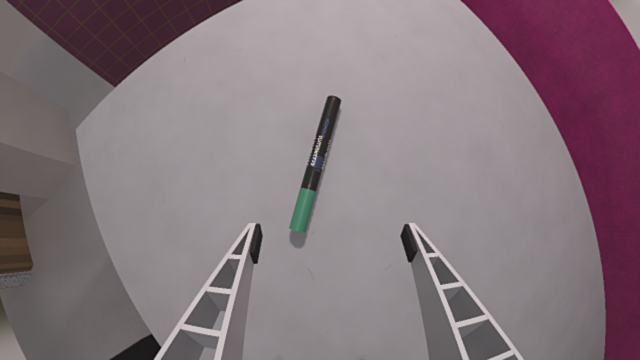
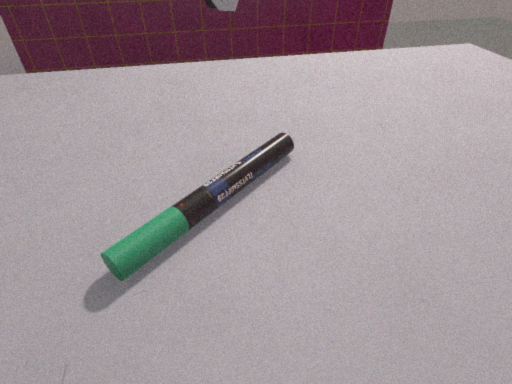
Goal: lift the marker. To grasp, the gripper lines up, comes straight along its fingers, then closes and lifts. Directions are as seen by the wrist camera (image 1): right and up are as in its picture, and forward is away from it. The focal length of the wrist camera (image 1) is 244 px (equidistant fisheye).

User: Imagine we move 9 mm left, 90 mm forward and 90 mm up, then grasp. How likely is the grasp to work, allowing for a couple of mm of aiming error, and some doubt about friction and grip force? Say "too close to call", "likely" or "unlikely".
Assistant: unlikely

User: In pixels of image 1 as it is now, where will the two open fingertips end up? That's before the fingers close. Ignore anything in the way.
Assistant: (276, 107) and (357, 108)

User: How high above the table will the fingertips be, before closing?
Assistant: 44 mm

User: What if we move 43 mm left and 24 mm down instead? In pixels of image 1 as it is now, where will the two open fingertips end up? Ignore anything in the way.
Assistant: (191, 266) and (318, 275)

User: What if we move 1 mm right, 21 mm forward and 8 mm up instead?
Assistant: (271, 208) and (392, 209)
